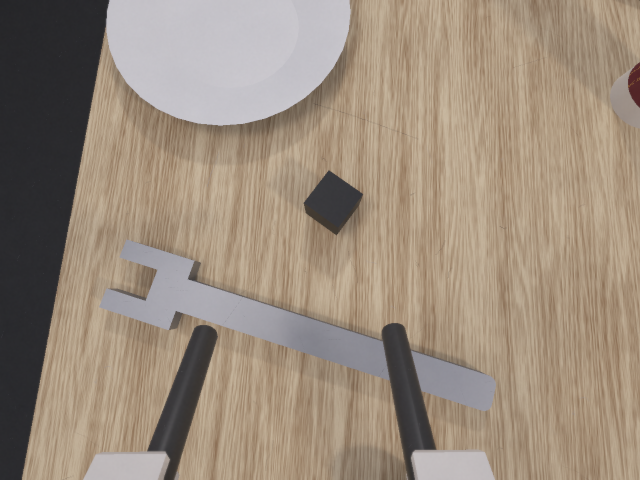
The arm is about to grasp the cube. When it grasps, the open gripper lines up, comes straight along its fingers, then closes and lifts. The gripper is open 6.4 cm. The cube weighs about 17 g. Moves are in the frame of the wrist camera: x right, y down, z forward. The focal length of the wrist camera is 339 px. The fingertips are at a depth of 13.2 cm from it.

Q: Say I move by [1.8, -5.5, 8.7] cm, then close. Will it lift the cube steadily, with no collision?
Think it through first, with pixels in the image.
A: Open fingertips: [285, 211] and [384, 209]
Their height above the table: 1.9 cm
Way in: clear.
The fingers overlap it by 1.4 cm from their tips.
They meet a corner or a slope.
That's too steep for friction to hold.
Answer: No

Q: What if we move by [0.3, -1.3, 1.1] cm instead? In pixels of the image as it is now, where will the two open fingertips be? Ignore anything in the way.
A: [231, 294] and [382, 292]

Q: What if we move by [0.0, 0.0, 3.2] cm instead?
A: [237, 314] and [369, 313]

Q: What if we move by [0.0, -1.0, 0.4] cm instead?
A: [220, 304] and [379, 302]

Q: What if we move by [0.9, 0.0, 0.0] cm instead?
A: [240, 332] and [404, 331]
